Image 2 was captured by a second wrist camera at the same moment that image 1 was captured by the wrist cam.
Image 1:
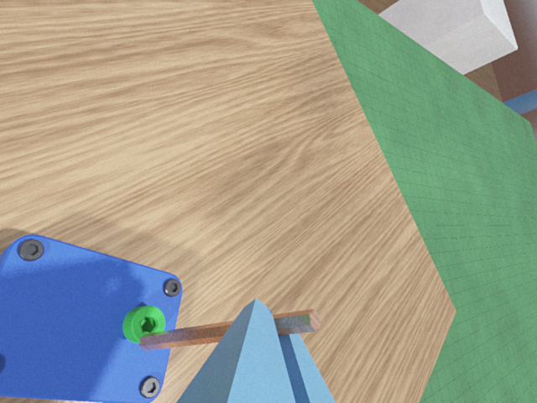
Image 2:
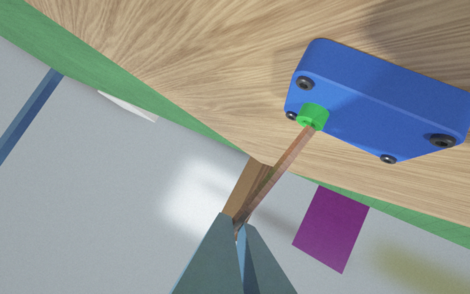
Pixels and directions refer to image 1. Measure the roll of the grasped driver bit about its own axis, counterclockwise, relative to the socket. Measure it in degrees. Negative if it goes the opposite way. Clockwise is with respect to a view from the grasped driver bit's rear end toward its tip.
-22

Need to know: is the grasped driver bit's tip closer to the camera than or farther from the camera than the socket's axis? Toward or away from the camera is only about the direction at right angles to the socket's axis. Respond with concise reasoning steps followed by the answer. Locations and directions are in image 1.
Image 1: tip at [144, 342], socket at [149, 324]
Image 2: tip at [311, 128], socket at [308, 124]
Let g be the gap along the axis, d the offset away from image 1's camera, and s the offset downward in image 1
s ≈ 5.4 mm
In image 1 it looks -1.1 mm out along the axis: 0.43 g + 0.9 d - 0.04 s = -1.1
In image 2 it looks 0.9 mm out along the axis: 0.93 g + 0.05 d - 0.36 s = 0.9
Solving: g = 3.2 mm, d = -2.5 mm
Final answer: Closer

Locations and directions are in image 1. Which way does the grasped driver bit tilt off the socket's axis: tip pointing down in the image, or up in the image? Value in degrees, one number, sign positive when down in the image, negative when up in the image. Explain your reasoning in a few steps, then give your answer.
Tip at [144, 342]
50 mm back along its center line: [274, 325]
If it were straight, that would be at [242, 343]
The difference has a component of 17.8 px up in the image
At about 4.47 px/mm, that's 17.8 / 4.47 = 4.0 mm
Its rear end leans asin(4.0 / 50) = 5° that way, so its tip points down in the image
Final answer: +5

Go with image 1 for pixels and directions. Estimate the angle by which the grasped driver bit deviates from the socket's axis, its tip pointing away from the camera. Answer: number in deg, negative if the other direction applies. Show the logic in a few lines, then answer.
If it were straight, the grasped driver bit would be seen about 25° from end-on
It's seen about 38° from end-on
Its rear end leans 38 - 25 = 13° farther from the camera, so its tip points closer to the camera
Final answer: -13
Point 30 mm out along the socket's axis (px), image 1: [198, 321]
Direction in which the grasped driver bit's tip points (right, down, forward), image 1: [-0.82, 0.27, 0.51]
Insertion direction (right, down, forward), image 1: [-0.67, 0.25, 0.70]
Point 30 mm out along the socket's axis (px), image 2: [277, 187]
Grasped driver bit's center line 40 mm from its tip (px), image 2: [249, 206]
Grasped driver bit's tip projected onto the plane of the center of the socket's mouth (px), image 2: [315, 121]
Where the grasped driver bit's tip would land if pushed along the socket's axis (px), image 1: [140, 342]

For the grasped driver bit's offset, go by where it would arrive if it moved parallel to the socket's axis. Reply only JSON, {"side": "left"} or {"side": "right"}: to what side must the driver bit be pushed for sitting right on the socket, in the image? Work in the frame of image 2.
{"side": "left"}

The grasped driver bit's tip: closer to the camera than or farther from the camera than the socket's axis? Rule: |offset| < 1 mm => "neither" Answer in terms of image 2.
Closer
